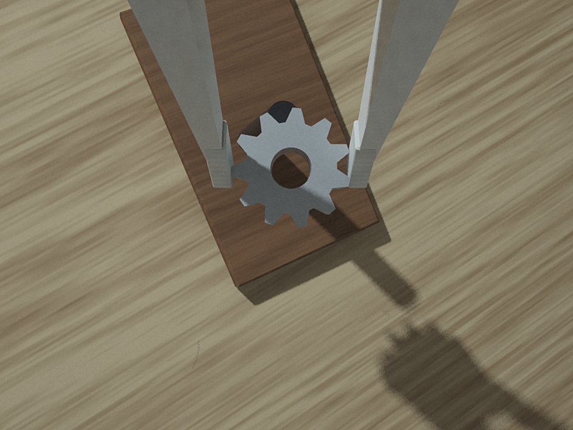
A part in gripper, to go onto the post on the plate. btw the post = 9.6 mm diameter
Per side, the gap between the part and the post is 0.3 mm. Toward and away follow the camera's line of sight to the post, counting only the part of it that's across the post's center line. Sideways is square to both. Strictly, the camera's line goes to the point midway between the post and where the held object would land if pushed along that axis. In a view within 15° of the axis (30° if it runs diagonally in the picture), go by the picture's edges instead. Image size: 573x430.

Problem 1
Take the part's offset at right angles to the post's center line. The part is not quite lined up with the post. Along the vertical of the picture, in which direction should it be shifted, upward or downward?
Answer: Upward
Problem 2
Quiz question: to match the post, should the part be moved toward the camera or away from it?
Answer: Away from it
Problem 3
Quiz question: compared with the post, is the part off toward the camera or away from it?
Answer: Toward it
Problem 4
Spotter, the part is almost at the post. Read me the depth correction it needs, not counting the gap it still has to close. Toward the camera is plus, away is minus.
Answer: -7.3 mm
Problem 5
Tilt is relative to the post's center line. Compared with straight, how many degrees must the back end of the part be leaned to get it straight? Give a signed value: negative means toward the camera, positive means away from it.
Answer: +14°
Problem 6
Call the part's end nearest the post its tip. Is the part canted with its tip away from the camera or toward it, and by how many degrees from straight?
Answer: Tip away from the camera, 14°
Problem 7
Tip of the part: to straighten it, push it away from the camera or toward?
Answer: Toward
